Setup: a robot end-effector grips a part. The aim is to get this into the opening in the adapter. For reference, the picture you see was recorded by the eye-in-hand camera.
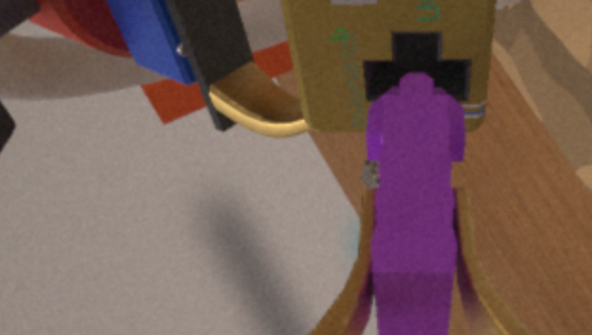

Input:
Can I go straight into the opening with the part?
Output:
Not yet. Move the part 1.5 mm toward the viewer. Then slide it straight in.

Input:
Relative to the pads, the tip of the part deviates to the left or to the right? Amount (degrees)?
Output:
Right, 2°

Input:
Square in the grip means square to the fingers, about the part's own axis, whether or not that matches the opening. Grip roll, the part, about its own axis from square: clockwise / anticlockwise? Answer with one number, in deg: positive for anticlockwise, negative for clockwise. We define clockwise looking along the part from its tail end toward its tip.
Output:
0

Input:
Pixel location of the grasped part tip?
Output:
[416, 93]

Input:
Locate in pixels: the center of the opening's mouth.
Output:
[417, 81]

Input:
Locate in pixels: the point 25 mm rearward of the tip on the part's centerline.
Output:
[415, 157]

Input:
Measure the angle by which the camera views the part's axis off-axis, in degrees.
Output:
34°

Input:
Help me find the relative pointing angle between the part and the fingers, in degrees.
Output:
2°

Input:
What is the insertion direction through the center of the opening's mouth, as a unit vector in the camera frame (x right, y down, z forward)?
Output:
[0.03, -0.72, 0.69]

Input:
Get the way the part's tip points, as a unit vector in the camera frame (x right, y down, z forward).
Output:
[0.02, -0.73, 0.68]

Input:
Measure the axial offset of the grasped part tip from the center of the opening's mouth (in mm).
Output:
3.5 mm

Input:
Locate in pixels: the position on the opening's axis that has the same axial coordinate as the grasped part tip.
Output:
[416, 88]

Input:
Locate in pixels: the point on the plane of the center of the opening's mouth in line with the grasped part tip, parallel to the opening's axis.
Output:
[416, 86]

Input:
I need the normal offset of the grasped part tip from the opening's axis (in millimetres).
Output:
1.5 mm
